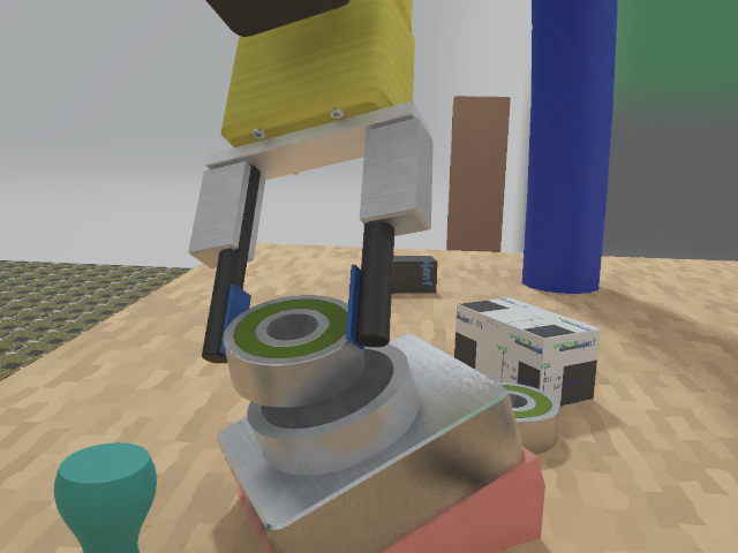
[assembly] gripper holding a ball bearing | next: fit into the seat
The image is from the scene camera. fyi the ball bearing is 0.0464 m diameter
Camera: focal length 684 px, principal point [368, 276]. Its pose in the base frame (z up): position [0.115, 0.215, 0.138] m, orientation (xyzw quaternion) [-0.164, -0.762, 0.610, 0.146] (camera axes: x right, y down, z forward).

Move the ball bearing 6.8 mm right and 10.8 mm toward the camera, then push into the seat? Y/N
No. Tilt the ball bearing's back end 11° left and 8° away from the camera, pivoting on its leading end. Then make that move, and guide it straight in.
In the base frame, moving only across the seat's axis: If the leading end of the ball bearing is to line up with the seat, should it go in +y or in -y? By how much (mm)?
12.0 mm +y
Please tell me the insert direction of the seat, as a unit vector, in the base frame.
[-0.35, 0.00, -0.94]
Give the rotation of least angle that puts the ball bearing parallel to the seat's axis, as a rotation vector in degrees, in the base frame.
[9, 9, -3]
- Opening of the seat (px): [327, 385]
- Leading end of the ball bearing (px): [298, 366]
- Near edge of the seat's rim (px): [341, 418]
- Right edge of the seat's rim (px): [391, 359]
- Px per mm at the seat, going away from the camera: 1.4
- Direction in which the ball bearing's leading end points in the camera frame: [0.08, 0.90, 0.43]
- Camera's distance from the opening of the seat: 23.4 cm
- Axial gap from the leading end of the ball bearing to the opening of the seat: 5.4 mm
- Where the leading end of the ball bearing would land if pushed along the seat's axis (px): [303, 379]
